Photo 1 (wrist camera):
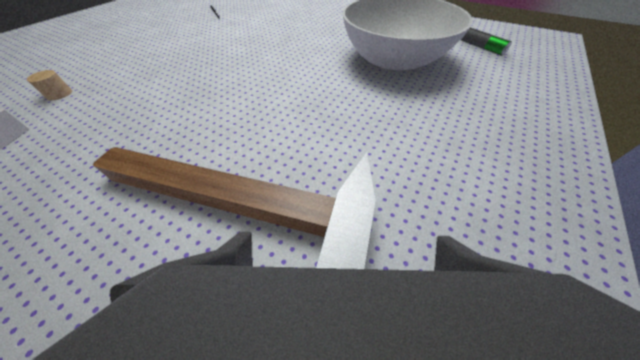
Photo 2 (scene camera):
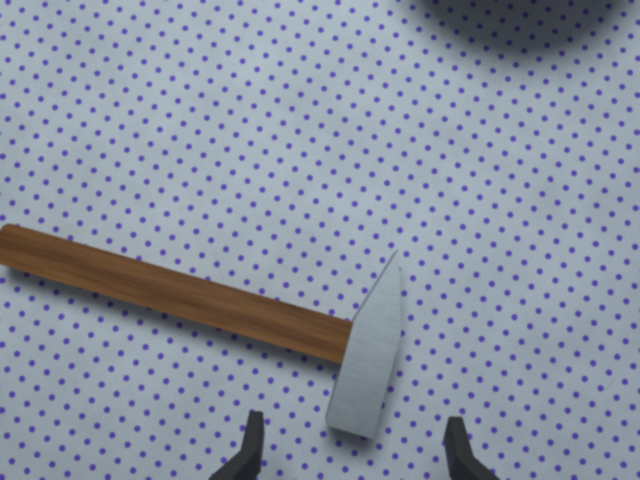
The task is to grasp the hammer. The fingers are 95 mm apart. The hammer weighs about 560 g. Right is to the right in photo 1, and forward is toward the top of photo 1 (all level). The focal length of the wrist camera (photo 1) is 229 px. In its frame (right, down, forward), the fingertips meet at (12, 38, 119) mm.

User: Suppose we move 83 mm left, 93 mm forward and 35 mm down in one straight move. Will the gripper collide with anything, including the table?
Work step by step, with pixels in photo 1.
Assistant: Path of the gripper's tip: (342, 253) to (241, 165)
Height above the table: 50 mm to 14 mm
After 55 mm, a finger hits the hammer at (357, 220).
Answer: Yes

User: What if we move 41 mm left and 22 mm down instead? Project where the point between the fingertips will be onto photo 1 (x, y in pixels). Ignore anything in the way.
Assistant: (272, 266)

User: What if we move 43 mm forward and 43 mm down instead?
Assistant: (335, 218)
